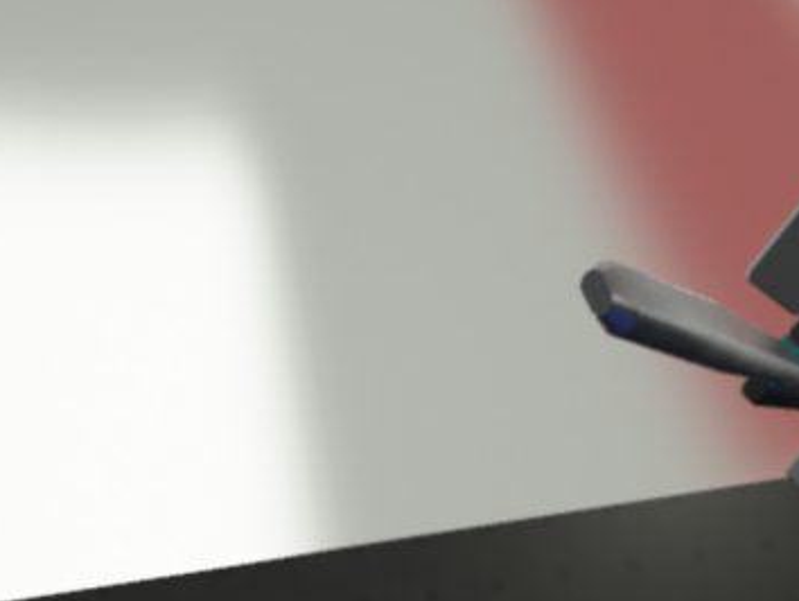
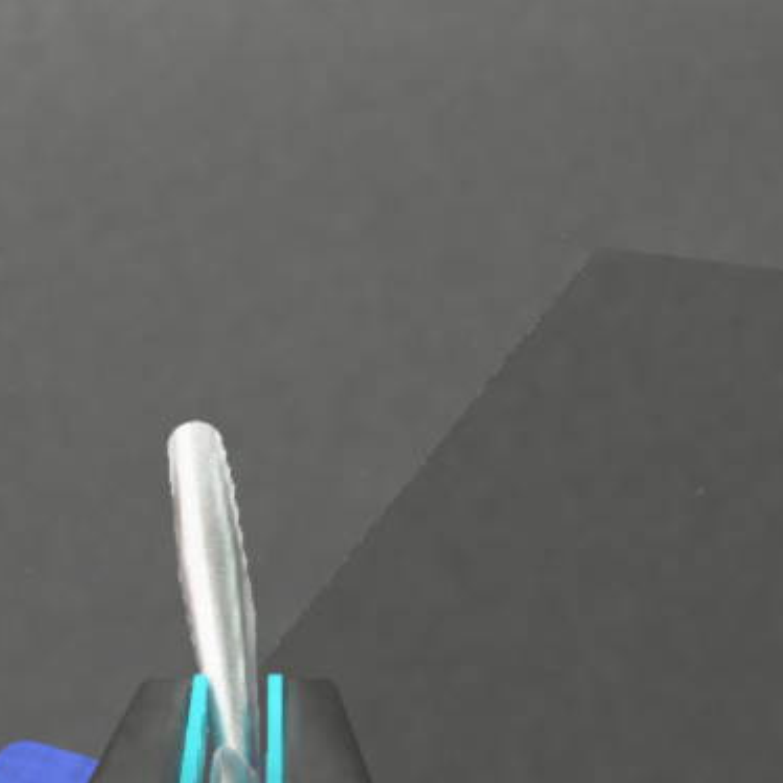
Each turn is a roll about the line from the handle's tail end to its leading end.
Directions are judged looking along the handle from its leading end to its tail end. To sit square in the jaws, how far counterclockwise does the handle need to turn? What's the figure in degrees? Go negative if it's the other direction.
12

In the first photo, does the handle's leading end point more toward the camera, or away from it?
Toward
